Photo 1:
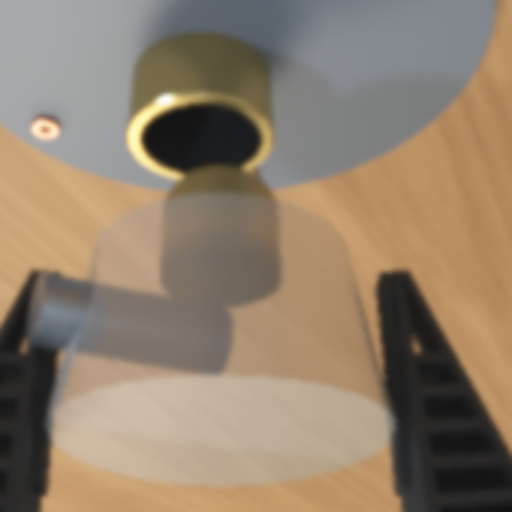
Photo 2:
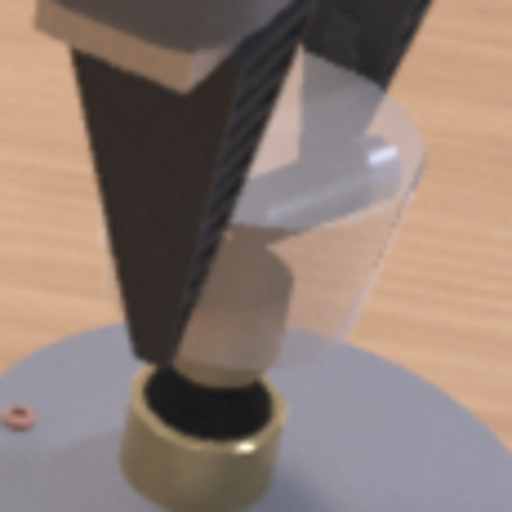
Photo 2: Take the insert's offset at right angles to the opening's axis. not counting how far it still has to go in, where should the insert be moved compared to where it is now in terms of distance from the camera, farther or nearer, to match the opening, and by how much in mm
farther, 3.4 mm
